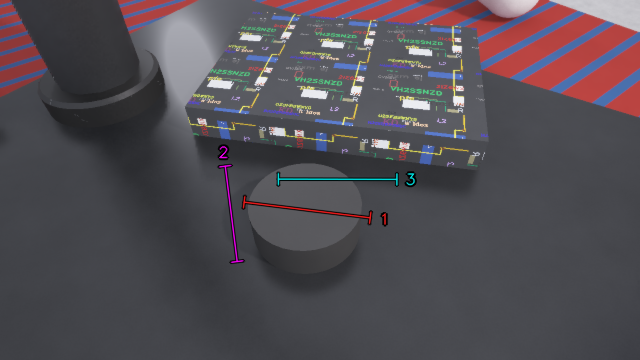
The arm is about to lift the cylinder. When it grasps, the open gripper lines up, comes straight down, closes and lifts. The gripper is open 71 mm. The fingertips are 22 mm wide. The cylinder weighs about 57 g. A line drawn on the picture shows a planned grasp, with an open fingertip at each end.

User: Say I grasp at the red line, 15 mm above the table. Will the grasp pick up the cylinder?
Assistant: Yes
